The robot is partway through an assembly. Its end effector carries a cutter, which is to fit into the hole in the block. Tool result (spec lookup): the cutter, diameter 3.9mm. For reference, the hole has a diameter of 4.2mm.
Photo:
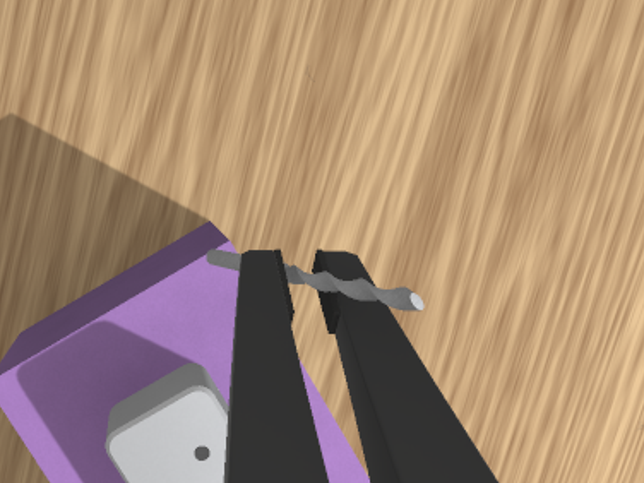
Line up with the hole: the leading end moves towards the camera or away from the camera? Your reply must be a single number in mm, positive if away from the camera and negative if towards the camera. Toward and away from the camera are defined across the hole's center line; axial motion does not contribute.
51.1
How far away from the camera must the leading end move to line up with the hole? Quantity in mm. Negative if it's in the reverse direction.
51.1
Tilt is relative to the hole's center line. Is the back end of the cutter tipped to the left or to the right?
right
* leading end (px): [212, 256]
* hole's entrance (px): [202, 453]
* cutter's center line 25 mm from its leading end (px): [273, 270]
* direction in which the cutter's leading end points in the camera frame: [-0.42, -0.10, 0.90]
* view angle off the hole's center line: 25°
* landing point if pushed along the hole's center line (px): [208, 251]
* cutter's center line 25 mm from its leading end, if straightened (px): [224, 274]
